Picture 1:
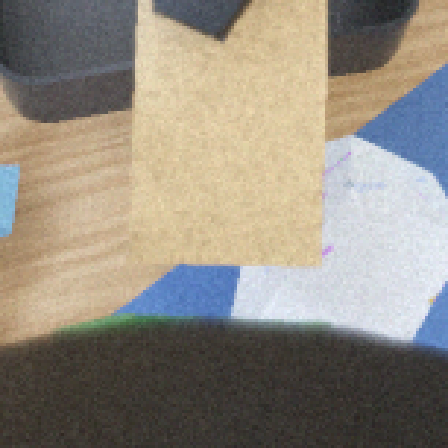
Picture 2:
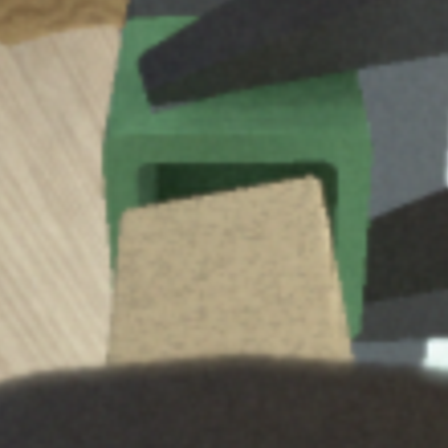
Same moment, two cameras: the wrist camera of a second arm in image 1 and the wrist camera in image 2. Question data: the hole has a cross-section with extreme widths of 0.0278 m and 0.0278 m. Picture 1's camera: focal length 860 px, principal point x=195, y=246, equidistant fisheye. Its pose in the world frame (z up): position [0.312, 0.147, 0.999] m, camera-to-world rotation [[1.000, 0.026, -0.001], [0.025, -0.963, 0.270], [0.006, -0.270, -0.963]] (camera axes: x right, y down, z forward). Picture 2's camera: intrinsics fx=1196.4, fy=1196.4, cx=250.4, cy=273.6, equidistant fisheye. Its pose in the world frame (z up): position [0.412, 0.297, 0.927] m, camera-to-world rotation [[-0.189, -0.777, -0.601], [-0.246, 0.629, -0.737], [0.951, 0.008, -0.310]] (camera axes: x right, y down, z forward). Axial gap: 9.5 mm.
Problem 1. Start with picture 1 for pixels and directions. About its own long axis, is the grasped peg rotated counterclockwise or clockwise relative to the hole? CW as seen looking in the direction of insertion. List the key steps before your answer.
Across its tip, its midline runs from x=133, y=260 to x=309, y=265
Matched to the hole, that would run from x=136, y=259 to x=310, y=266
So it's rolled about 11° counterclockwise
Answer: Counterclockwise

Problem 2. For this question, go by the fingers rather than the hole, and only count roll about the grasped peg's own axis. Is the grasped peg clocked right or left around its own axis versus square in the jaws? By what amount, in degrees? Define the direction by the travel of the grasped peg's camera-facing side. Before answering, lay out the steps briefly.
Across its tip, its midline runs from x=133, y=260 to x=309, y=265
Square in the fingers, that would run from x=136, y=259 to x=310, y=266
So it's rolled about 11° right
Answer: Right, 11 degrees

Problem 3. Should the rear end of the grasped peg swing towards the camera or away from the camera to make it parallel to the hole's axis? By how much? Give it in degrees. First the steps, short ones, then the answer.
Tip at x=222, y=262
30 mm back along its center line: x=228, y=63
If it were straight, that would be at x=226, y=64
The difference has a component of 0.6 px towards the camera
At about 1.44 px/mm, that's 0.6 / 1.44 = 0.4 mm
Its rear end leans asin(0.4 / 30) = 1° that way, so its tip points away from the camera
Answer: Away, 1 degree

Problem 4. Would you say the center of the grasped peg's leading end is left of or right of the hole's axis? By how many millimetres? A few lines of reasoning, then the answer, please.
Tip at x=222, y=262, hole at x=205, y=326
Gap along the axis ≈ 9.5 mm
Pushed straight in, it lands at x=220, y=326
Its miss has a component of 14.4 px right
Scale that way ≈ 6.7 px/mm
Offset = 14.4 / 6.7 = 2.1 mm
Answer: Right, 2.1 mm
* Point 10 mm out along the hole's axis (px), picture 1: x=207, y=259
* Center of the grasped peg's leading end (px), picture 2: x=238, y=273
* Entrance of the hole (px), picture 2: x=237, y=245
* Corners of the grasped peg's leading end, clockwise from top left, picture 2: x=118, y=211, x=318, y=175, x=348, y=330, x=166, y=361
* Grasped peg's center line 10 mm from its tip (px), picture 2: x=239, y=320
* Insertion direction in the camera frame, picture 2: [-0.01, -0.61, 0.79]
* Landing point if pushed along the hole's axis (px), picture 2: x=237, y=232

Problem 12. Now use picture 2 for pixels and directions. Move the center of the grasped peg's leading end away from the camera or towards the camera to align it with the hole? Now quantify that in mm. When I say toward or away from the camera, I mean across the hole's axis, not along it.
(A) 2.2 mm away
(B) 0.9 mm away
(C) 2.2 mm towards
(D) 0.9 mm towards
A

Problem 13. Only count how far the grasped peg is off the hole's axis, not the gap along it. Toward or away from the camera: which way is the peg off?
Toward the camera
